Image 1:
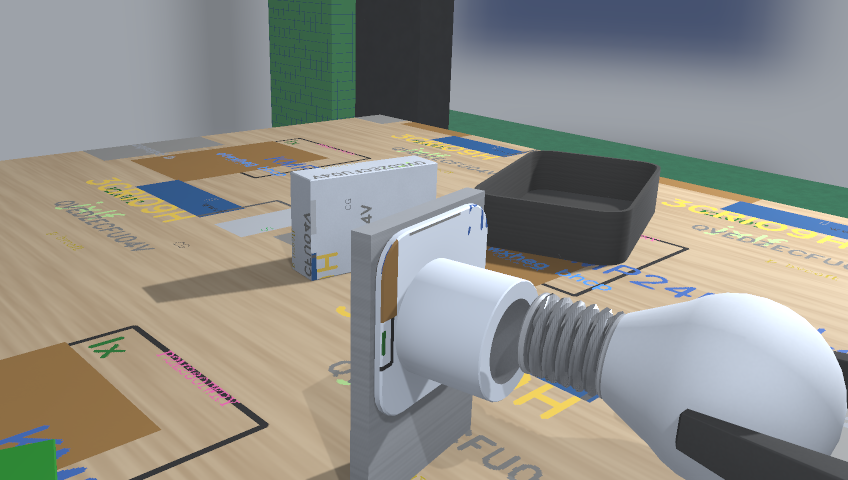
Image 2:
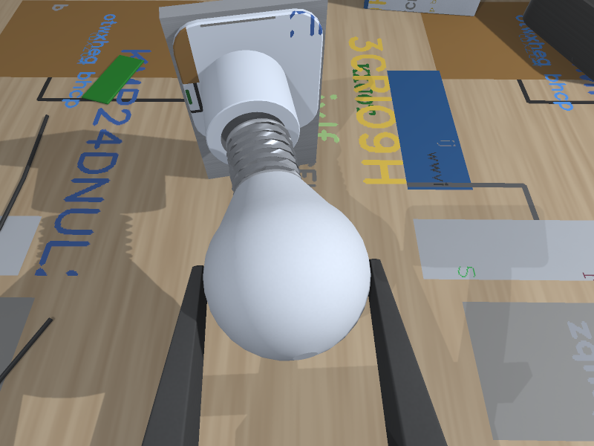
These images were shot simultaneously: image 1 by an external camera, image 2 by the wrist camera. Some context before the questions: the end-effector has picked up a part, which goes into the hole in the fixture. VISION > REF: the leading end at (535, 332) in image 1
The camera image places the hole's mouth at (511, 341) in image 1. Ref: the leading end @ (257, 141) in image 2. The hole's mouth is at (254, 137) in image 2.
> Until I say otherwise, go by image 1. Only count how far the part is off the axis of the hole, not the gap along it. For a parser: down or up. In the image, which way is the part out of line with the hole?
up
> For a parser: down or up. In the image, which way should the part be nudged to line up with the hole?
down
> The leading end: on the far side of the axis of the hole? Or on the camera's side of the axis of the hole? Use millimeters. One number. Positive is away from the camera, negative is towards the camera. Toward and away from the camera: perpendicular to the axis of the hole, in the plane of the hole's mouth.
-1
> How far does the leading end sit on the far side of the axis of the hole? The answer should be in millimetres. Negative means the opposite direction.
-1
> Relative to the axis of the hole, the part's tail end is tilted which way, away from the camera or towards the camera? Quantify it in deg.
1 degree away
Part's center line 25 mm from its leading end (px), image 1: (615, 356)
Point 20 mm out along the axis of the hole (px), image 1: (572, 360)
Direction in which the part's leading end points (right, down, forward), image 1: [-0.83, -0.21, 0.51]
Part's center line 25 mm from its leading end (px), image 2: (269, 192)
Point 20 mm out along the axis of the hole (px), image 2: (261, 175)
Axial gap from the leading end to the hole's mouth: 7 mm
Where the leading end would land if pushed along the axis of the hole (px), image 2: (255, 128)
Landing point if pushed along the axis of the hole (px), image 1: (514, 325)
